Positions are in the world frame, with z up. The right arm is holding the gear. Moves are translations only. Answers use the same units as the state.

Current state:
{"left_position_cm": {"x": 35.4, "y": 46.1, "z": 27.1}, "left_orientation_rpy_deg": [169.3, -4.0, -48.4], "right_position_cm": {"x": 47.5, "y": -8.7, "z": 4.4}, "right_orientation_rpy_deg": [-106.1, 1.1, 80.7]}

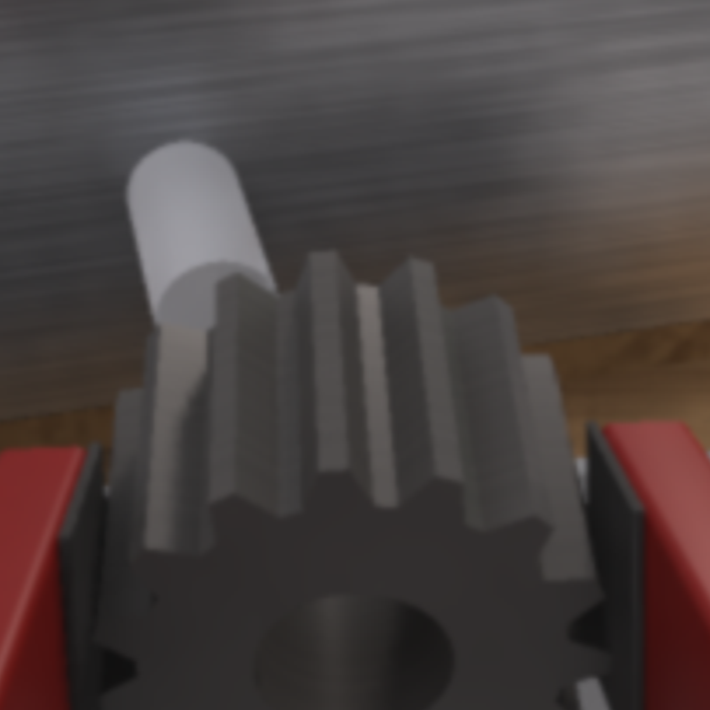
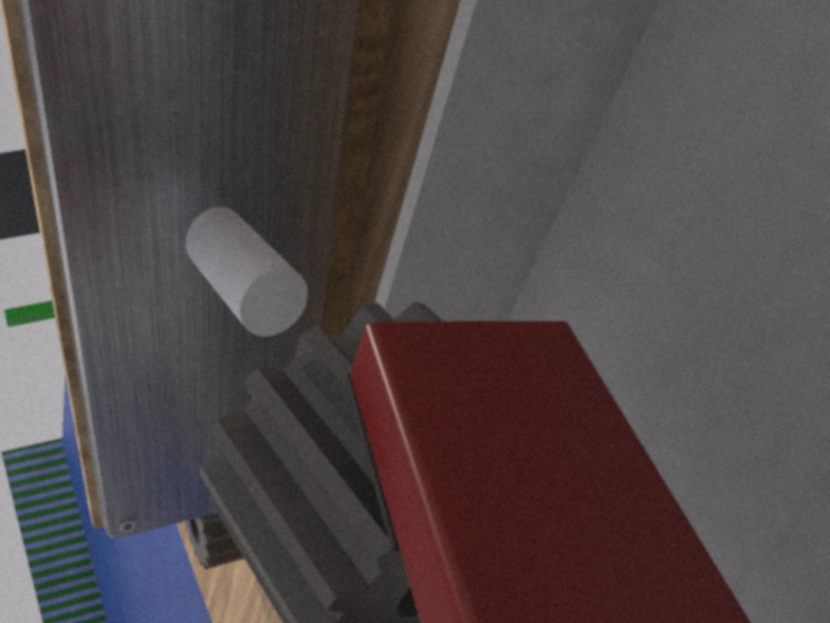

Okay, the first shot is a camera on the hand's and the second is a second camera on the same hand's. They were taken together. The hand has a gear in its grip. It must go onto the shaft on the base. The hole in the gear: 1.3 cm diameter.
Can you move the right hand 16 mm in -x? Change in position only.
{"x": -1.6, "y": 0.0, "z": 0.0}
